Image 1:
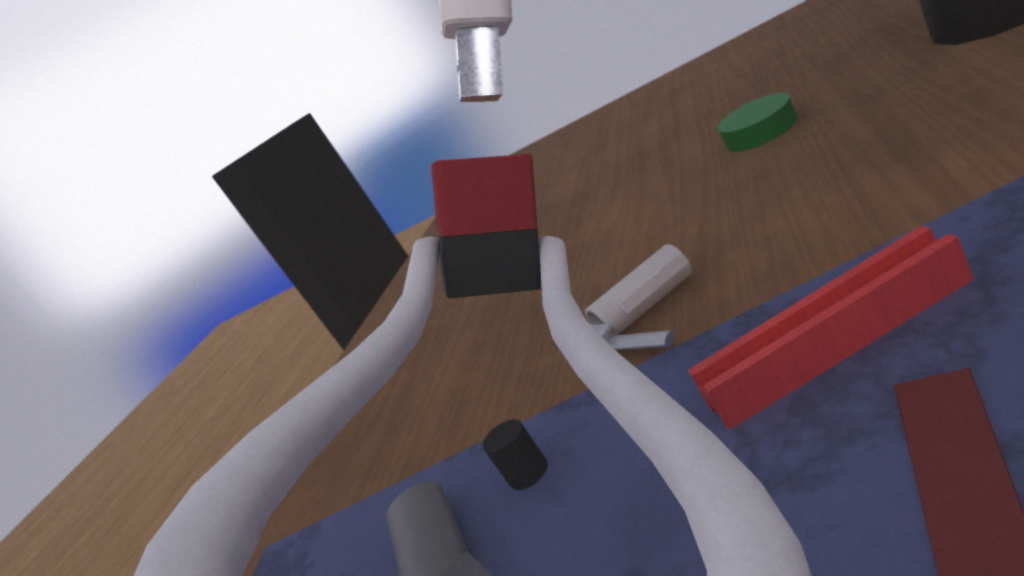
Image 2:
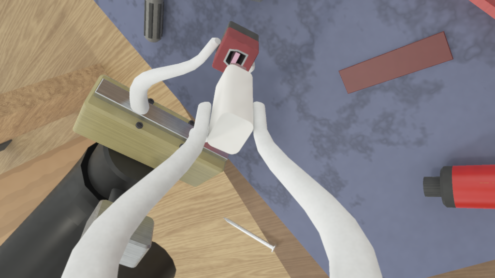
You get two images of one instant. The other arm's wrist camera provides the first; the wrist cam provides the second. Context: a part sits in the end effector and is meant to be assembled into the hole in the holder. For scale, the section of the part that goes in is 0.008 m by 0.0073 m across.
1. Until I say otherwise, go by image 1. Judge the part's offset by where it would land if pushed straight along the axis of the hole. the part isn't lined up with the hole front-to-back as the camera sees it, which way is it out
forward, toward the camera
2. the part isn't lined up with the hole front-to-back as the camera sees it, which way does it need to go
back, away from the camera
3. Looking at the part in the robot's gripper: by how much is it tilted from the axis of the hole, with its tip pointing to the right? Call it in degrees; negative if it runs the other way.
-1
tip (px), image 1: (480, 99)
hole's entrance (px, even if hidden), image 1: (479, 158)
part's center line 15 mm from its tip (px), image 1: (474, 13)
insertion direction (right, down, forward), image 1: [0.08, 0.99, 0.15]
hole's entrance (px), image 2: (235, 59)
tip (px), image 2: (234, 71)
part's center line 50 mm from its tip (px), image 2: (230, 130)
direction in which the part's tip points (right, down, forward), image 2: [-0.01, -0.56, 0.83]
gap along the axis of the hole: 10.4 mm
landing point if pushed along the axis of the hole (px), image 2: (236, 62)
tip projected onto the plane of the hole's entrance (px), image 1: (485, 158)
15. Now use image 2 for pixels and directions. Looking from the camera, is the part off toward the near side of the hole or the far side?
Far side
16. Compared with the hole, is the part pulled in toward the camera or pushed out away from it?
Pushed out
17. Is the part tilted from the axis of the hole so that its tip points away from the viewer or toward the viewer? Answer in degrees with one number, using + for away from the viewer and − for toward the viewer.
0
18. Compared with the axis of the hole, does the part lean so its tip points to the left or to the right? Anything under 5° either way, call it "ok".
ok
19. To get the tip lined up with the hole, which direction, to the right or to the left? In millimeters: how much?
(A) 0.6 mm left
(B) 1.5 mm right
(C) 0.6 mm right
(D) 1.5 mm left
A
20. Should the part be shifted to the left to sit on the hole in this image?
Yes
